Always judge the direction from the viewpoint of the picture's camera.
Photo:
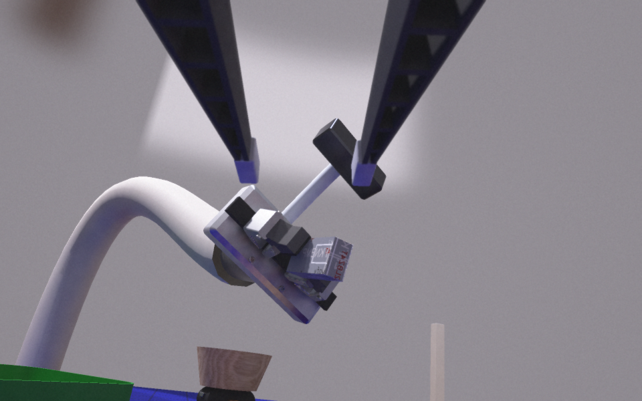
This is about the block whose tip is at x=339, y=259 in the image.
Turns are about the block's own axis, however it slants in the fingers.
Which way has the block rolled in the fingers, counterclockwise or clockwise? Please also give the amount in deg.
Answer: 22° counterclockwise
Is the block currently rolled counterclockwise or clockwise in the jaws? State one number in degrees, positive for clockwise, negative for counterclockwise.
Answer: -22
